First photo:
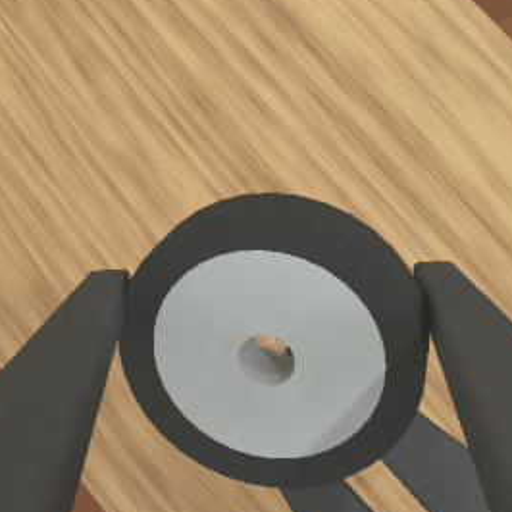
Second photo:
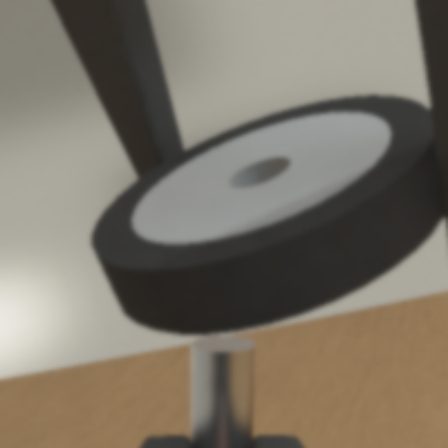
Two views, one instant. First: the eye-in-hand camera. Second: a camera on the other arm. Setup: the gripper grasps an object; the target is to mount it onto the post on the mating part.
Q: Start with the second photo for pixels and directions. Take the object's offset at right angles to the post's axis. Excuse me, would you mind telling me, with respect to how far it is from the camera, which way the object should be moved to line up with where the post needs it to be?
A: Nearer the camera
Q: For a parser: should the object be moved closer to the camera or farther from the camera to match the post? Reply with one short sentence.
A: It should be moved closer to the camera.
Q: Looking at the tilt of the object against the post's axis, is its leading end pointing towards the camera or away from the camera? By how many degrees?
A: 15.6° away
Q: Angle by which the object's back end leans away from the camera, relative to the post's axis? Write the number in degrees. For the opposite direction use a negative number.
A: -15.6
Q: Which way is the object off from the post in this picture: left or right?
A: right
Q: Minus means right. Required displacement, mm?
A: 7.6 mm
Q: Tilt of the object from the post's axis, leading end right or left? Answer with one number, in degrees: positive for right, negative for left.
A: 20.9
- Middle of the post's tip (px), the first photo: [262, 370]
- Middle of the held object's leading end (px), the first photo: [280, 332]
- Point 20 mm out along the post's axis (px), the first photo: [247, 378]
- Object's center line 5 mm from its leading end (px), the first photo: [273, 346]
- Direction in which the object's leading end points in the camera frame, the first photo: [0.20, -0.17, 0.97]
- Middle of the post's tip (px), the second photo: [223, 343]
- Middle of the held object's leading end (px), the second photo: [284, 236]
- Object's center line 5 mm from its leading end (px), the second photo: [271, 203]
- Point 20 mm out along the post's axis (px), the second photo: [226, 191]
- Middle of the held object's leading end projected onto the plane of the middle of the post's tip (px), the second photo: [281, 339]
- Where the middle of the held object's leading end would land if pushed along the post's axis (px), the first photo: [287, 331]
